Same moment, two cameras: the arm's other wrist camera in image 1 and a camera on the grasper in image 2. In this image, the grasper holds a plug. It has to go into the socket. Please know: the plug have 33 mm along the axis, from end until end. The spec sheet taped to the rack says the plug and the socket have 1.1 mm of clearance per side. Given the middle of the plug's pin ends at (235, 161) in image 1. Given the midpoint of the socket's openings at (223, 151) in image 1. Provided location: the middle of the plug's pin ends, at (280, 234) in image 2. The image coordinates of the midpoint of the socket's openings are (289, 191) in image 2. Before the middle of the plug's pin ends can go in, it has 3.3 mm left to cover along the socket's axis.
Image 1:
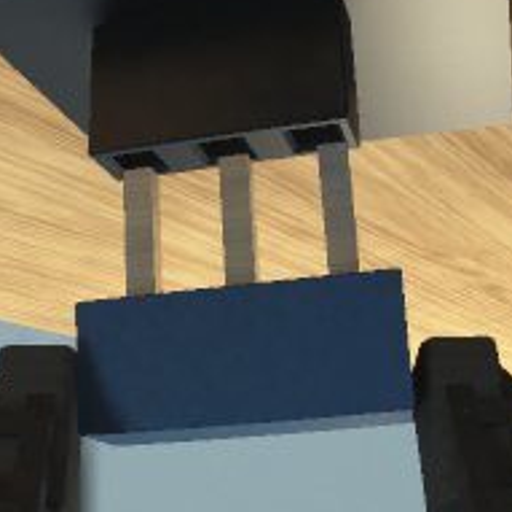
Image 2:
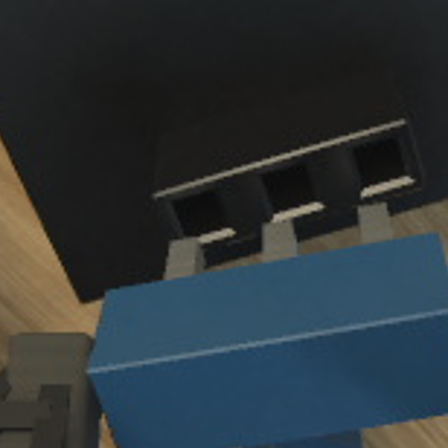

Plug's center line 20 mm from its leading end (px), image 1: (245, 321)
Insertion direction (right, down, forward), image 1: [-0.01, -0.97, 0.25]
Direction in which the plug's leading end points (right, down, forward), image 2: [0.03, -0.53, 0.85]
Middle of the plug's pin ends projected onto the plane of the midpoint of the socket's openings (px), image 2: (279, 221)
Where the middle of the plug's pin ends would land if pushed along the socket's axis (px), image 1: (234, 137)
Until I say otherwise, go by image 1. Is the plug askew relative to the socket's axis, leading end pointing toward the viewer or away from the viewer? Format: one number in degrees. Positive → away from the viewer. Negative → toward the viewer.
0
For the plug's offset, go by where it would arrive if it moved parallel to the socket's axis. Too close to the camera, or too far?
Too close.
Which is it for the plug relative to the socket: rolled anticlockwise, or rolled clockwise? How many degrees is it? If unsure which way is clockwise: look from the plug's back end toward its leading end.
6° clockwise
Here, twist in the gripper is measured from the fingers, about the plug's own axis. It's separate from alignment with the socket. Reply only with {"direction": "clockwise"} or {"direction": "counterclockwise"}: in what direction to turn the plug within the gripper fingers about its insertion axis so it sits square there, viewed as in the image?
{"direction": "clockwise"}
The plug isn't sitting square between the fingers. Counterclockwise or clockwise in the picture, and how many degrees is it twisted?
Counterclockwise, 12°
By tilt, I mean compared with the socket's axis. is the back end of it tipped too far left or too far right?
right
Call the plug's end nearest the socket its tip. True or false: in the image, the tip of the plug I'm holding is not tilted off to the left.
False
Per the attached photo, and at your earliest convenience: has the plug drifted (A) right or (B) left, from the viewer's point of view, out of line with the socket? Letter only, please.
A
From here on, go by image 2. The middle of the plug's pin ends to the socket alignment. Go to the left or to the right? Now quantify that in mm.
1.7 mm right
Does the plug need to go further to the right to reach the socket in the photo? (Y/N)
Y
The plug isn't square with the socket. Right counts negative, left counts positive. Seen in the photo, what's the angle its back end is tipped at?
2°
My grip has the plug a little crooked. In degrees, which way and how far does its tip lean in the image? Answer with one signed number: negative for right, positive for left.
-2°
